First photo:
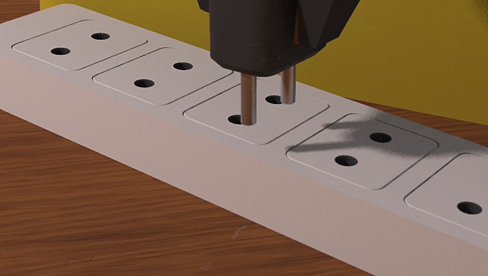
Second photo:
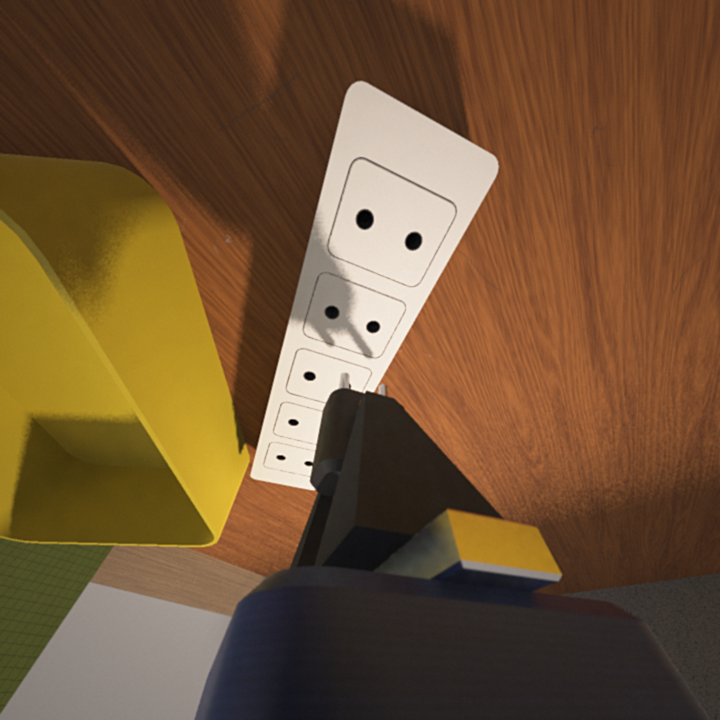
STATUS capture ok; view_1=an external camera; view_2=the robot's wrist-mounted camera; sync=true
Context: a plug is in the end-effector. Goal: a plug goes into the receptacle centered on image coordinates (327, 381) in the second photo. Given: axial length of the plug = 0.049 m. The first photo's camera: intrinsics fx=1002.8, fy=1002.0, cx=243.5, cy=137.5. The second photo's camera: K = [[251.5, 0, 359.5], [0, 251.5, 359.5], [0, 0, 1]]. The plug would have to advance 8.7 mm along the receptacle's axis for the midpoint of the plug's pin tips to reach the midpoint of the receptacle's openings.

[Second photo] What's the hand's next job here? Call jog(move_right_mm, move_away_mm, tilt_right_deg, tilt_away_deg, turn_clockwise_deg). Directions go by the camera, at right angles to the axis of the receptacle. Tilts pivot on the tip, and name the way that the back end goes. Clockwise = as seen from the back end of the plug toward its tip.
jog(-17.9, 9.2, 2, -4, 0)
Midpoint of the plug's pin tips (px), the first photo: (268, 112)
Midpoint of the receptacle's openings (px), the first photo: (257, 109)
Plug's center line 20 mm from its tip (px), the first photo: (269, 45)
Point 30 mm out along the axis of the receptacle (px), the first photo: (264, 15)
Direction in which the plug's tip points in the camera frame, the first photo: [0.01, 0.91, 0.41]
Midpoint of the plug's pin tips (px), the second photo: (364, 380)
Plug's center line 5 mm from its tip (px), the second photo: (364, 388)
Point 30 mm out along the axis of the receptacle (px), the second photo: (320, 428)
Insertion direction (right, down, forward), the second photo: [0.00, -0.58, 0.82]
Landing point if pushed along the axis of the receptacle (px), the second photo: (364, 369)
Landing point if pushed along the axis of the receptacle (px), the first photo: (266, 140)
